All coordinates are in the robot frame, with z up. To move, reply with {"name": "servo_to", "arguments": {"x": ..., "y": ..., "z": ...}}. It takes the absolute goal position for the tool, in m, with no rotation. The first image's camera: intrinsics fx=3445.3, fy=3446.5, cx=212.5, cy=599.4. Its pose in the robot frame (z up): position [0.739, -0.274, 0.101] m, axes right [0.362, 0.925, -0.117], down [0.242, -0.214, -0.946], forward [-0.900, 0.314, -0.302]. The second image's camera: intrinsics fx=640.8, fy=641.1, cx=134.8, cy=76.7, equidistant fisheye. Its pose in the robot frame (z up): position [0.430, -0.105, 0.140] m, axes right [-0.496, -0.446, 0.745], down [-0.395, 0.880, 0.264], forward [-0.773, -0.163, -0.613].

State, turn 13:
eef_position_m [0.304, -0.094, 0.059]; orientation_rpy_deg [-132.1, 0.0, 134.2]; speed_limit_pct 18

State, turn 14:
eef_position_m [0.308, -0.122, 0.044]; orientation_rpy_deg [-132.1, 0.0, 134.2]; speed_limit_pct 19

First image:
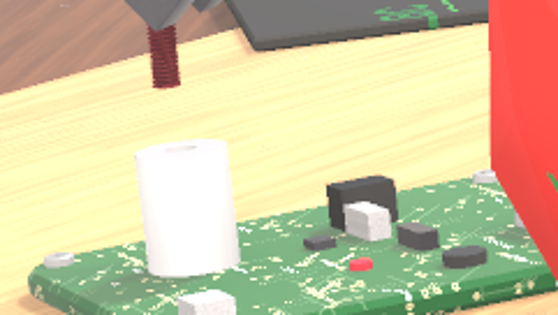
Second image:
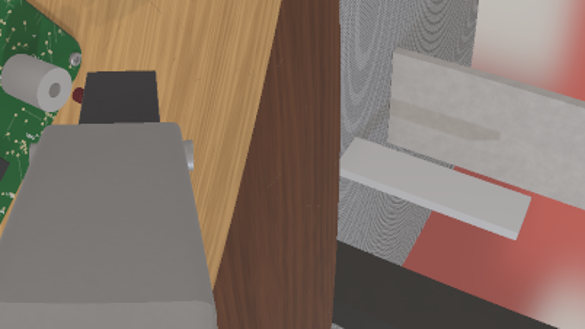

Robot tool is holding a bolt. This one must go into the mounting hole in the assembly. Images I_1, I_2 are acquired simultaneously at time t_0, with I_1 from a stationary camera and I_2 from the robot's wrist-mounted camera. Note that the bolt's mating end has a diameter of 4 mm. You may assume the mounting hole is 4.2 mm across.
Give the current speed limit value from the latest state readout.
19%
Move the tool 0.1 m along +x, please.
{"name": "servo_to", "arguments": {"x": 0.408, "y": -0.122, "z": 0.044}}
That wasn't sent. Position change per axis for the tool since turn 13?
[0.004, -0.028, -0.015]
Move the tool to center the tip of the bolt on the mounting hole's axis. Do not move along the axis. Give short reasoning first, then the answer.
Now at [0.308, -0.122, 0.044]
Move by [-0.001, 0.001, 0.000]
x: 0.308 - 0.001 = 0.307
y: -0.122 + 0.001 = -0.121
z: 0.044 + 0.000 = 0.044
So: {"name": "servo_to", "arguments": {"x": 0.307, "y": -0.121, "z": 0.044}}
